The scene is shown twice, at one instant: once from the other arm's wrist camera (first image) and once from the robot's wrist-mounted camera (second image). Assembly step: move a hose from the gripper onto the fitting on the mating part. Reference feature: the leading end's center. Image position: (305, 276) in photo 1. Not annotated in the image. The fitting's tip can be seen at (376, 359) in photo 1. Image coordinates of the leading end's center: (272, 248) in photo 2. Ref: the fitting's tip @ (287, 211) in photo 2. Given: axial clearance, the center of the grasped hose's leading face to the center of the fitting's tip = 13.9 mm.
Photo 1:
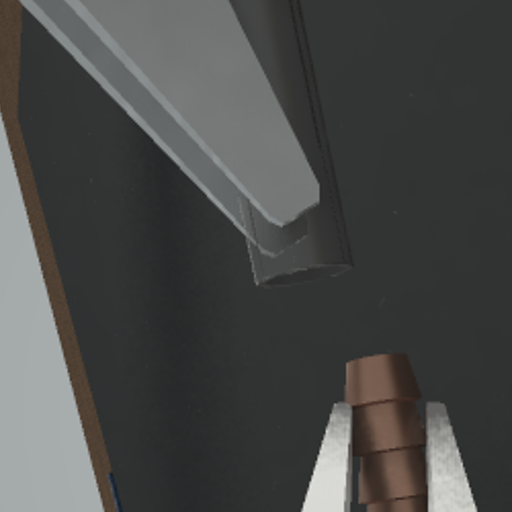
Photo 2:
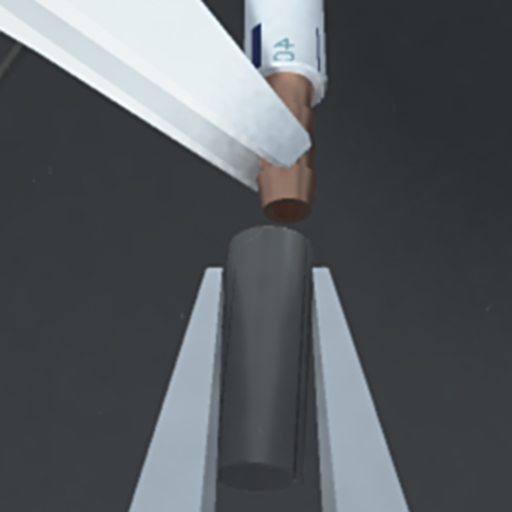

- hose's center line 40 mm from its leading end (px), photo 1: (253, 23)
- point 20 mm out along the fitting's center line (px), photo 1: (358, 237)
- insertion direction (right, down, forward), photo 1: [0.15, 0.99, -0.08]
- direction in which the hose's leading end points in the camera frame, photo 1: [0.20, 0.98, 0.00]
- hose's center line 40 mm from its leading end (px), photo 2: (256, 459)
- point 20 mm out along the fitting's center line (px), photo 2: (289, 301)
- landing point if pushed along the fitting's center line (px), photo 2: (271, 184)
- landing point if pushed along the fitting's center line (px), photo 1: (318, 364)
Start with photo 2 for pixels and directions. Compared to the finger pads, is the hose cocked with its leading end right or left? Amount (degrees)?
right, 4 deg
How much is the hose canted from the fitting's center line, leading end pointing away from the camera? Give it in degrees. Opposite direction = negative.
4
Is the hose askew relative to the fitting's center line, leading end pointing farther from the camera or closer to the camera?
farther
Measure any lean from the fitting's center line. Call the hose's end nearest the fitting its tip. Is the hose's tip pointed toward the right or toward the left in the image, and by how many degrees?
Toward the right, 4°
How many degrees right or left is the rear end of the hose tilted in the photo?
4° left.
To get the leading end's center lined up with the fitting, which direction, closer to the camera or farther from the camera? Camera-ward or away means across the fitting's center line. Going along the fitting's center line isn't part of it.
farther
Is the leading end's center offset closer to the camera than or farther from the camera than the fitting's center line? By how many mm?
closer, 9.8 mm
